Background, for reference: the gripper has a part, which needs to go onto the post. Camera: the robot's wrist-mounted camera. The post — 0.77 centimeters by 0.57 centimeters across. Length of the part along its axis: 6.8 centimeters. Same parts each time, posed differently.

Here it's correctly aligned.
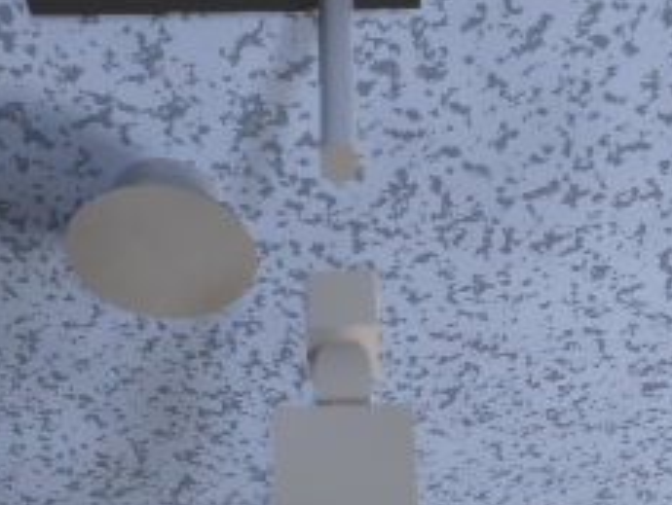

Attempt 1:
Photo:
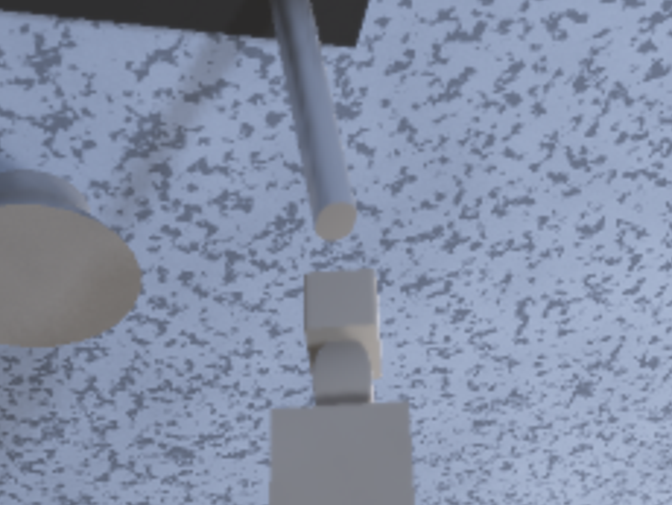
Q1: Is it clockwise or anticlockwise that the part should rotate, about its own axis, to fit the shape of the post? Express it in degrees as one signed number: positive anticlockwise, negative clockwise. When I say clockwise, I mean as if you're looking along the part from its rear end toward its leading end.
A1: -18

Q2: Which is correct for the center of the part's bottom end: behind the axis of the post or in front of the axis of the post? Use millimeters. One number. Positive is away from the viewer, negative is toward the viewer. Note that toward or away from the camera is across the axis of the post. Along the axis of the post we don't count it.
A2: 4
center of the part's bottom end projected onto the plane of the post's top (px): [331, 240]
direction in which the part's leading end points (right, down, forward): [-0.03, -0.87, 0.49]

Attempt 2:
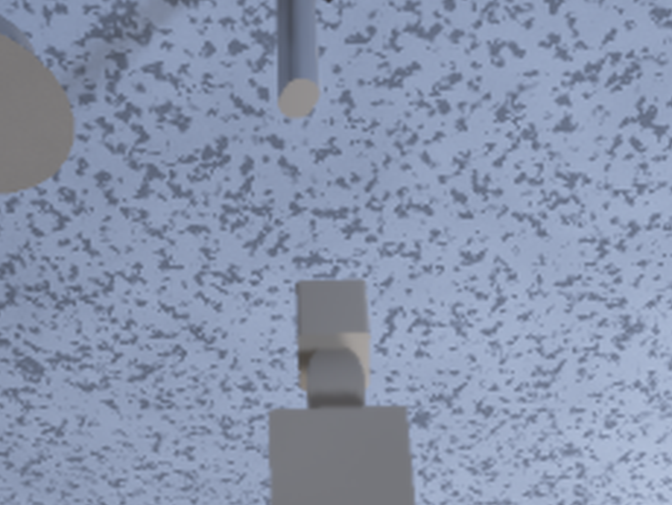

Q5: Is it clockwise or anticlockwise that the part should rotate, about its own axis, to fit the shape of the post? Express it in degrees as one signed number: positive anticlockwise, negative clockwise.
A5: -31

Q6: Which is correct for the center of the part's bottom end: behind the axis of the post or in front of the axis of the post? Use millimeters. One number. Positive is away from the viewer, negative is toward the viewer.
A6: 3
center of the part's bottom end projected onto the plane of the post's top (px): [322, 116]
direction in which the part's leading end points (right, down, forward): [-0.06, -0.85, 0.52]

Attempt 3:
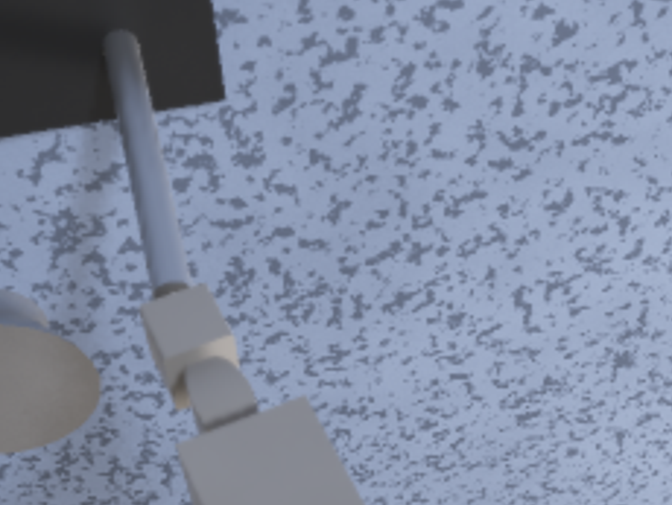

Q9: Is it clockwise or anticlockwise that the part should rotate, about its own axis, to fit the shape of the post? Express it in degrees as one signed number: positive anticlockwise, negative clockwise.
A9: 0

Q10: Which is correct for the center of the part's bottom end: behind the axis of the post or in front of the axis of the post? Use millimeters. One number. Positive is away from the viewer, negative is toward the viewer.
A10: 0
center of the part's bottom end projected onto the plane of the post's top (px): [174, 302]
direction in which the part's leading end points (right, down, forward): [-0.43, -0.80, 0.43]

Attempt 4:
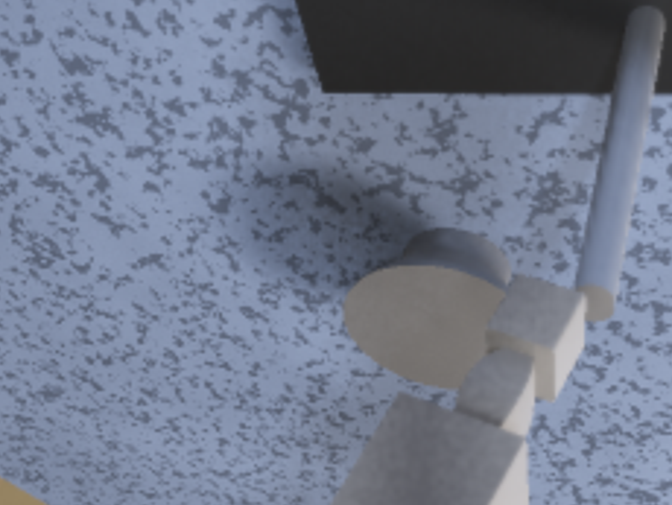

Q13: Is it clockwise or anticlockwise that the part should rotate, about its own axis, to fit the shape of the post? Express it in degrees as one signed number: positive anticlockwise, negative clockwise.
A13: 4

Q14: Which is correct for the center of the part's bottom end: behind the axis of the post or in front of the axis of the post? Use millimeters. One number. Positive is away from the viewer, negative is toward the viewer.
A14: 1
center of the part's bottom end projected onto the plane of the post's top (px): [553, 302]
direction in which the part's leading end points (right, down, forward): [0.47, -0.80, 0.36]

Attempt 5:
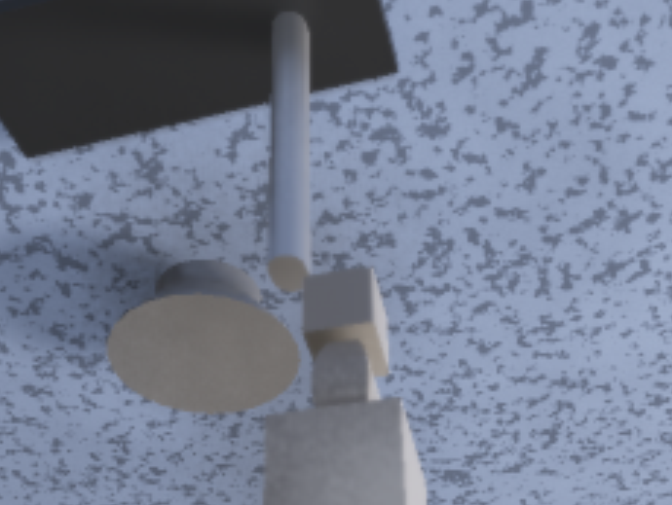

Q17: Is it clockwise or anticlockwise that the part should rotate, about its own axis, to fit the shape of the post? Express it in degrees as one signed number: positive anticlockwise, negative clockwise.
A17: 3

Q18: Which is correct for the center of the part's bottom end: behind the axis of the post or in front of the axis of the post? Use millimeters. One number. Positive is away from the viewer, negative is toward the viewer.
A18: -2
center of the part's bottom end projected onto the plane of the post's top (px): [345, 262]
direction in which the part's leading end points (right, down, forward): [-0.03, -0.87, 0.49]

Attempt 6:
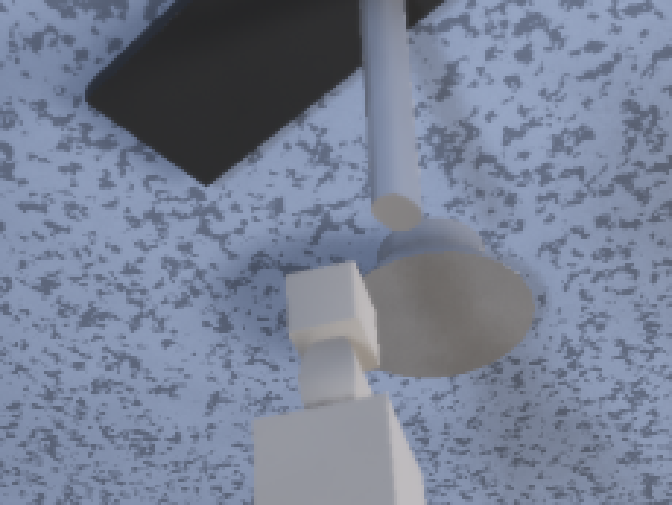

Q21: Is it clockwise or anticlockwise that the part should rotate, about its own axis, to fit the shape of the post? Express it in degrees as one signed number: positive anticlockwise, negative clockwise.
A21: 27

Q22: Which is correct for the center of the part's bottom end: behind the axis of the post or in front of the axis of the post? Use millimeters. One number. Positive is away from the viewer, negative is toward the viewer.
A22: 8
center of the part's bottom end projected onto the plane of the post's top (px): [330, 255]
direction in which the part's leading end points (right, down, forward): [-0.07, -0.88, 0.47]

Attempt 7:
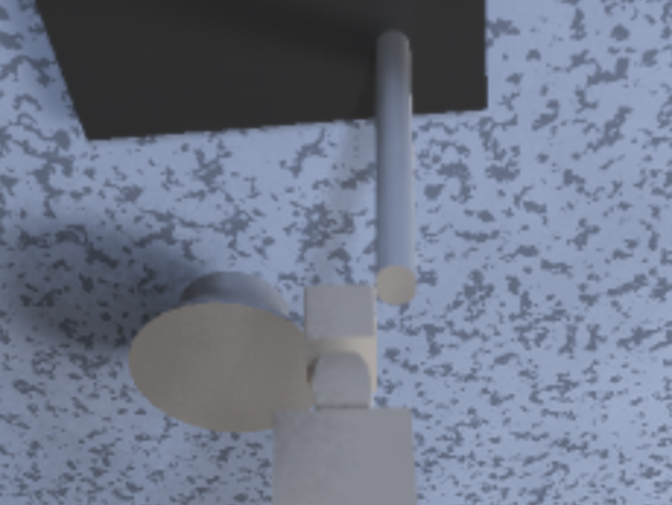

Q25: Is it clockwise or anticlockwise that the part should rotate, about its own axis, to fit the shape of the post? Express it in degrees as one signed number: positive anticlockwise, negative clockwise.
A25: 5

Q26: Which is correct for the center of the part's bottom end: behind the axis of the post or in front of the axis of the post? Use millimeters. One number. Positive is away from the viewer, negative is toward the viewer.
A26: 4
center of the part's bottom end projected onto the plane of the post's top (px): [340, 303]
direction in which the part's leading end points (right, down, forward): [-0.04, -0.84, 0.54]
